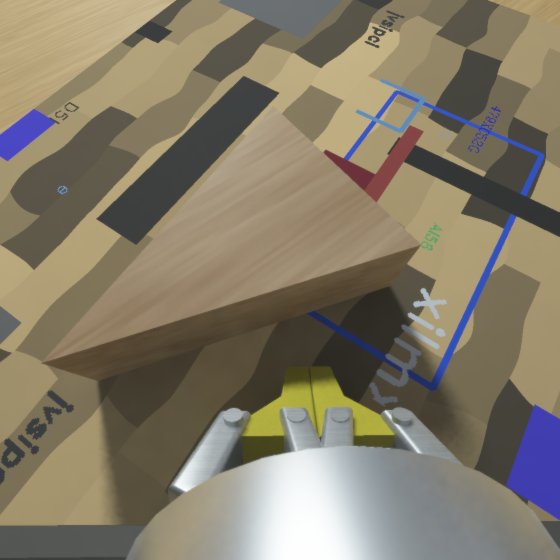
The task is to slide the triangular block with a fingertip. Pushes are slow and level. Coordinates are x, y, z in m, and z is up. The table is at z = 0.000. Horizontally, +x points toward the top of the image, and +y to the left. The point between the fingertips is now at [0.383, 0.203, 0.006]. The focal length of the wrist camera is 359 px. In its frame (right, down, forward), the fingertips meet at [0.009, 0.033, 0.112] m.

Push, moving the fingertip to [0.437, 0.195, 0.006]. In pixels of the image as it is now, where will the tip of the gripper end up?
[325, 238]

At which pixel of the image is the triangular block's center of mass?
[258, 248]

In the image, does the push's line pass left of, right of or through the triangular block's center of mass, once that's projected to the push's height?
Right of it

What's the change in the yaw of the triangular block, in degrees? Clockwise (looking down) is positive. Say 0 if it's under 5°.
-21
